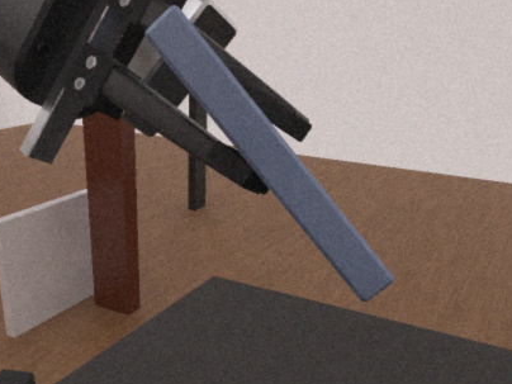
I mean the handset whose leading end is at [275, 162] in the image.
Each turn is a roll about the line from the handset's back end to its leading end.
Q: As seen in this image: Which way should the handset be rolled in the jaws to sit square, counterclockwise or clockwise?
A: Counterclockwise
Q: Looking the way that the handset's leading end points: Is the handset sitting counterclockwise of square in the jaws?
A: Yes
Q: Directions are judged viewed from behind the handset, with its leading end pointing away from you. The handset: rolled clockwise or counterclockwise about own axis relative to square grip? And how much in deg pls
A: Counterclockwise, 16°
